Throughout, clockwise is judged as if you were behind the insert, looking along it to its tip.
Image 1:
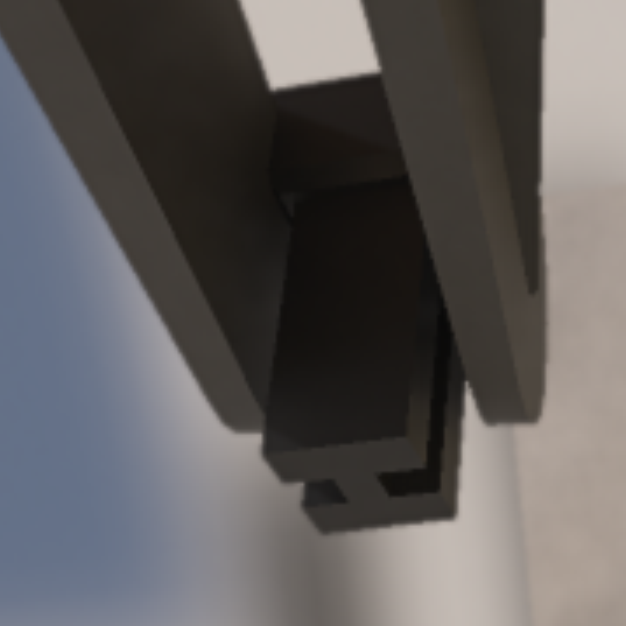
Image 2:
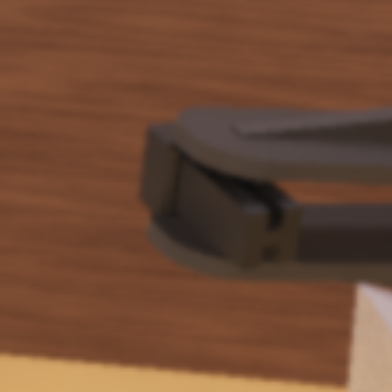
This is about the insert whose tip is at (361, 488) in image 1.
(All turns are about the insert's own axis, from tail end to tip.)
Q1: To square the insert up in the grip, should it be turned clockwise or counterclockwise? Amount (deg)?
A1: Counterclockwise, 9°
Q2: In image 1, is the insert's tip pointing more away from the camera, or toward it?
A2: Toward
